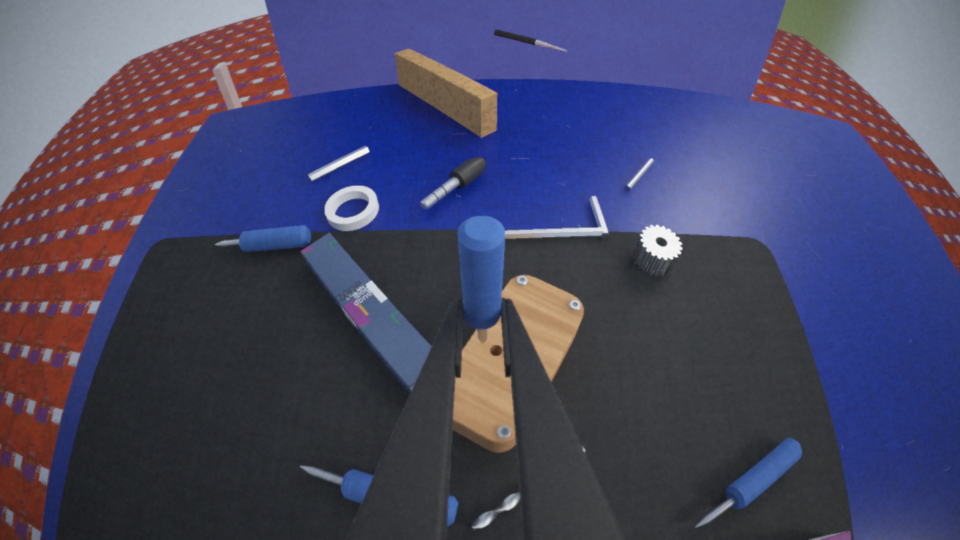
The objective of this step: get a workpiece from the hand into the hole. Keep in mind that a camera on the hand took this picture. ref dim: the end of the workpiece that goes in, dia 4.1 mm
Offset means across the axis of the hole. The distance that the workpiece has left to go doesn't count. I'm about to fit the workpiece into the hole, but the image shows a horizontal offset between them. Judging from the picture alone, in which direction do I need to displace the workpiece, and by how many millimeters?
Right, 5.6 mm.
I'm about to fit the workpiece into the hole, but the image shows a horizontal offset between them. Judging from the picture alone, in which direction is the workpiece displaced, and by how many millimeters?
Left, 5.6 mm.
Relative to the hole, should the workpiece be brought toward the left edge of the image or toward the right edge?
It should be brought toward the right edge.
